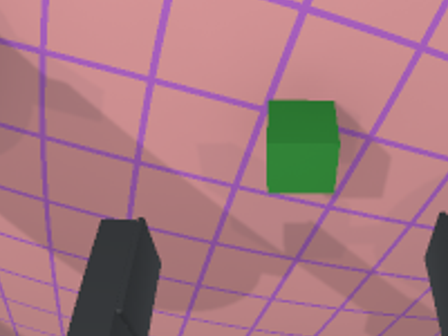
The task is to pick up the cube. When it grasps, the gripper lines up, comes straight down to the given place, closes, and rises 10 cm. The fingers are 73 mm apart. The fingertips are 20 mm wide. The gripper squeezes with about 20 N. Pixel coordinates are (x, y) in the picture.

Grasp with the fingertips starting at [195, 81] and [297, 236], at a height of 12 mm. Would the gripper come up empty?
Yes
